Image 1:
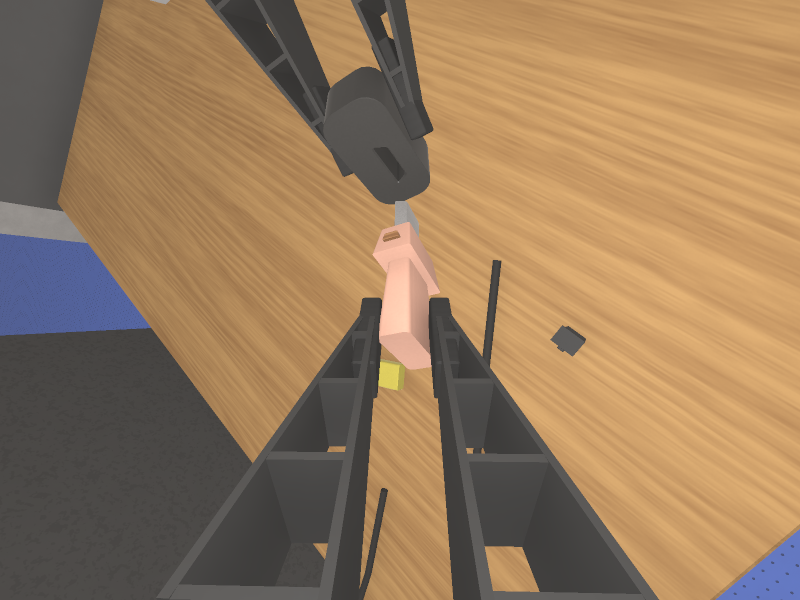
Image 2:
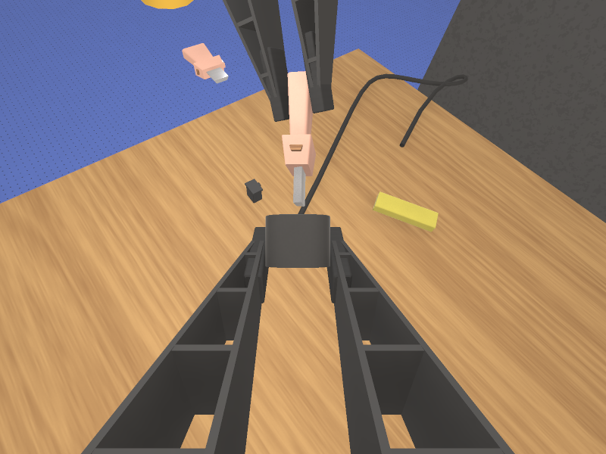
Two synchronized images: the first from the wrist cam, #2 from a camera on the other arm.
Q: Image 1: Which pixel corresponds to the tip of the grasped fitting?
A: [408, 213]
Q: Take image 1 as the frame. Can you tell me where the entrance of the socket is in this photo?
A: [391, 163]
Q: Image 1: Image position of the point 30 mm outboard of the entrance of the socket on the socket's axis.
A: [391, 224]
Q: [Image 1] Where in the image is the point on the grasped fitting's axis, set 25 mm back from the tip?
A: [408, 264]
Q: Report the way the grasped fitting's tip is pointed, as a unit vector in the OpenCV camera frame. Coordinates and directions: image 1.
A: [0.01, -0.86, 0.52]
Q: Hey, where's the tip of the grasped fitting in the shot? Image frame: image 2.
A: [299, 204]
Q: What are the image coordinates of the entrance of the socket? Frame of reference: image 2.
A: [292, 220]
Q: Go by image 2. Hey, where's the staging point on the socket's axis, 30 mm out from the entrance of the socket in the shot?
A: [292, 152]
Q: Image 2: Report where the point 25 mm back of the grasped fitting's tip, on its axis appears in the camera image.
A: [300, 154]
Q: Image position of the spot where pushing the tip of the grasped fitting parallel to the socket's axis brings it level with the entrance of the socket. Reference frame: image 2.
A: [299, 222]
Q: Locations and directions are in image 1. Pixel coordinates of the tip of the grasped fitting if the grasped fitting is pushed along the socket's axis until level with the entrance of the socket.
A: [407, 197]
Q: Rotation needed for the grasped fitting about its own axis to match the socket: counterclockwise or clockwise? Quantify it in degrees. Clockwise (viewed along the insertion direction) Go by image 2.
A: 7.5° counterclockwise
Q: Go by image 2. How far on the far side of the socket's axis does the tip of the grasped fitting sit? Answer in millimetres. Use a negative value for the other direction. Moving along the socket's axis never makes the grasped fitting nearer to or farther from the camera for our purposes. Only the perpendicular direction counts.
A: 16.9
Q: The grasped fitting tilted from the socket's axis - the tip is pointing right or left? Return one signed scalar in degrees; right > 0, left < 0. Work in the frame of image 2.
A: -1.4
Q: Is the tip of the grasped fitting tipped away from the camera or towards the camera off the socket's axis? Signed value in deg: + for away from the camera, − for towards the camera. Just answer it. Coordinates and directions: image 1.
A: -0.7
